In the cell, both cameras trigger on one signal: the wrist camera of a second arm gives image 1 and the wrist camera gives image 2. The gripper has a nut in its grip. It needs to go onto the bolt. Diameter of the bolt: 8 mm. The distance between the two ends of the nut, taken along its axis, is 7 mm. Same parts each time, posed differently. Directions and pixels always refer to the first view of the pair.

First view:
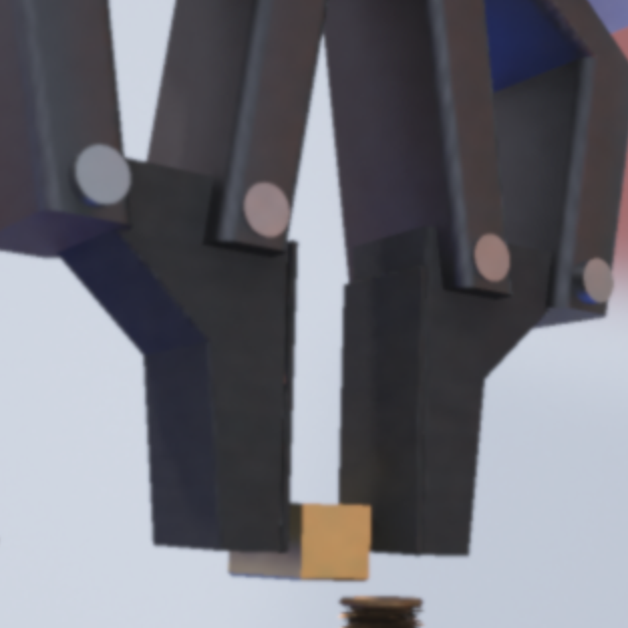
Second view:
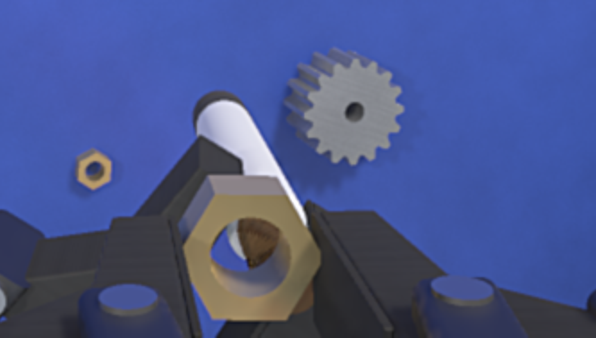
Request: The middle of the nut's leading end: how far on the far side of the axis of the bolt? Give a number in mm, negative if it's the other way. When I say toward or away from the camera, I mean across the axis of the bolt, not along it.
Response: 1

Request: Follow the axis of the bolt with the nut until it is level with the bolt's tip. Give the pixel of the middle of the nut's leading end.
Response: (296, 596)

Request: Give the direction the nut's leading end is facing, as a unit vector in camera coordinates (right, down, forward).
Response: [-0.04, 0.99, -0.14]

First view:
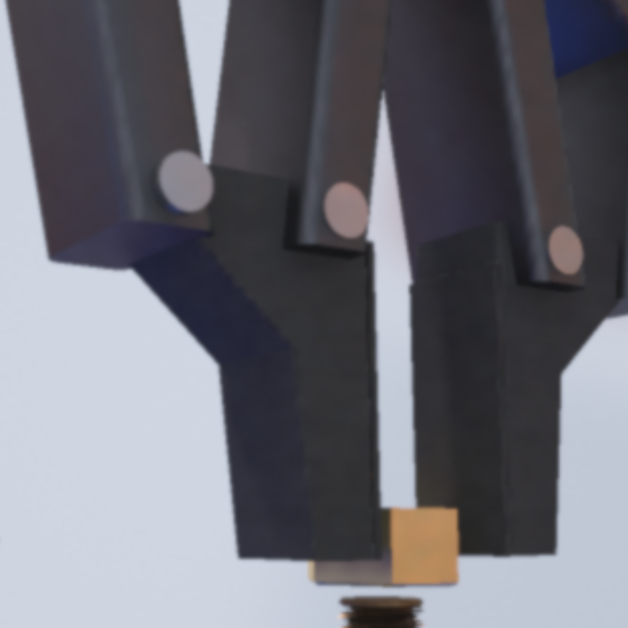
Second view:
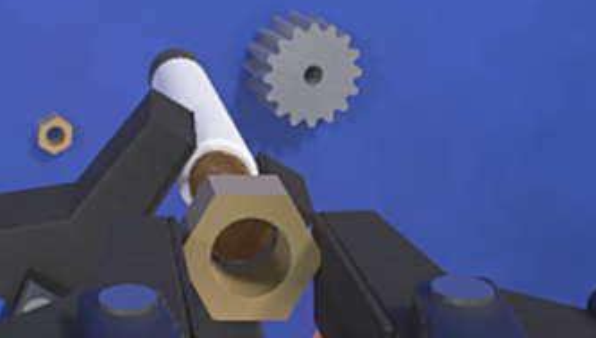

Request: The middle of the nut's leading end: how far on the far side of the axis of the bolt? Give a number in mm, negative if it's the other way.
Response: 0

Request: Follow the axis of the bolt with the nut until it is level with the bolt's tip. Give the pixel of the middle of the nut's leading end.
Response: (381, 598)

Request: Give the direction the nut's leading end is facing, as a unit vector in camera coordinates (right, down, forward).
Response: [-0.01, 0.99, -0.15]
